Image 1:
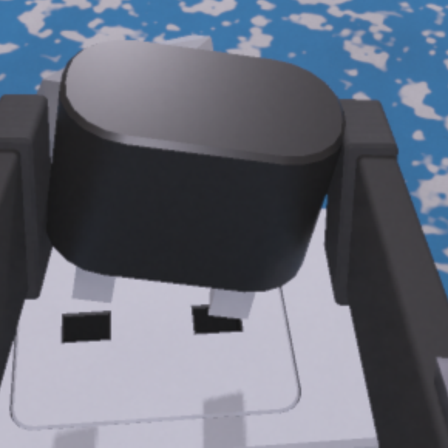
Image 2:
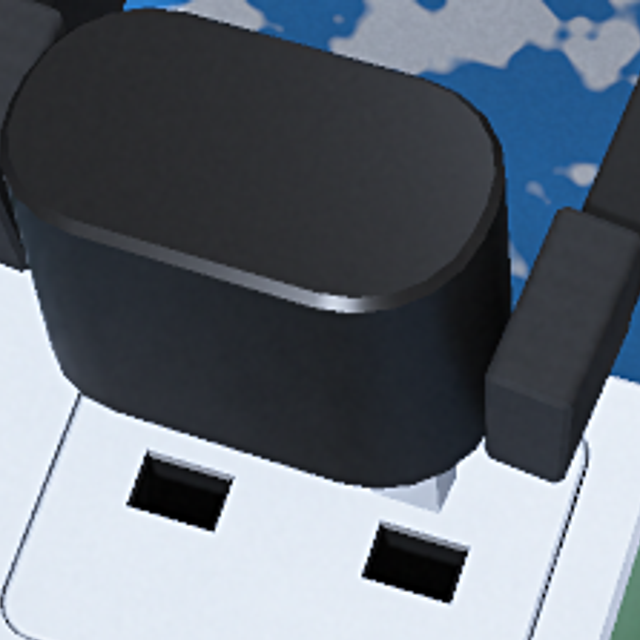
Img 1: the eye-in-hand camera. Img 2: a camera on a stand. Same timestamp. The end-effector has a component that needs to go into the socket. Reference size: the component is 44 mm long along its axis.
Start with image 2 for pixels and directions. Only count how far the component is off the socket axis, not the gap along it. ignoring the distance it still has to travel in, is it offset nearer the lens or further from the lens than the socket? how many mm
further from the lens, 2.8 mm

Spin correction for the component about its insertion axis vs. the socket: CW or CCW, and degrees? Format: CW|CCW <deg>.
CCW 5.7

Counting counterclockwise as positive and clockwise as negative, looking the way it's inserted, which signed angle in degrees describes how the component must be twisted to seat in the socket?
5.7°

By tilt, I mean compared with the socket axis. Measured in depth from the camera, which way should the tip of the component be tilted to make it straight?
Away from the camera

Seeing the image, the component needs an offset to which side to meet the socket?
The right

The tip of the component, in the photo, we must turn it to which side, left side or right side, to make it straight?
left
